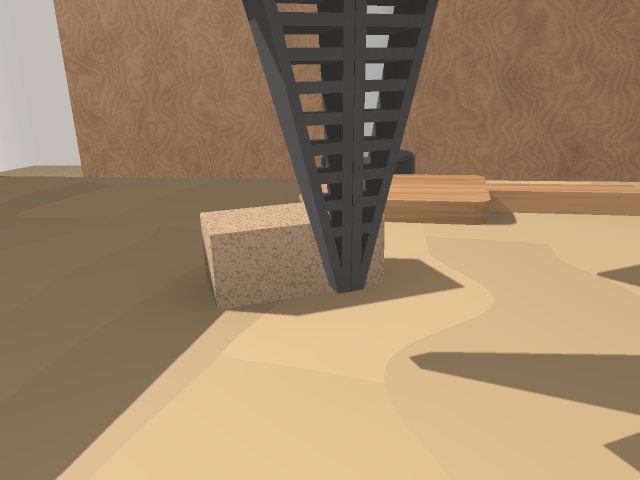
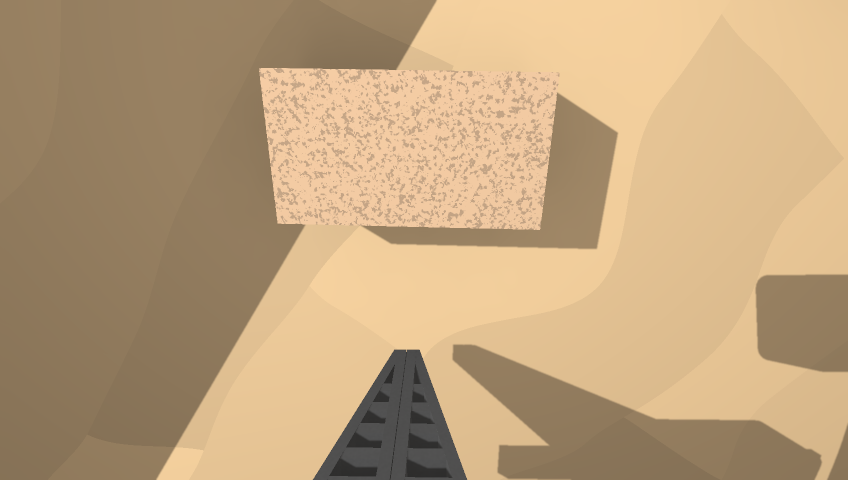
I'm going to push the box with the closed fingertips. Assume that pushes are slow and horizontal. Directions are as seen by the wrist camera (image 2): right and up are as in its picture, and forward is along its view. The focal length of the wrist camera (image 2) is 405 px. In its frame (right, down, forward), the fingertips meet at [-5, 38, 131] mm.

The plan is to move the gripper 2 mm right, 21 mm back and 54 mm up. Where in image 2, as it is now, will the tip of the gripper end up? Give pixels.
[410, 184]

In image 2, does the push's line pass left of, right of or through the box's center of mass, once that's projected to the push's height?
Through it

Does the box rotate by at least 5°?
No.
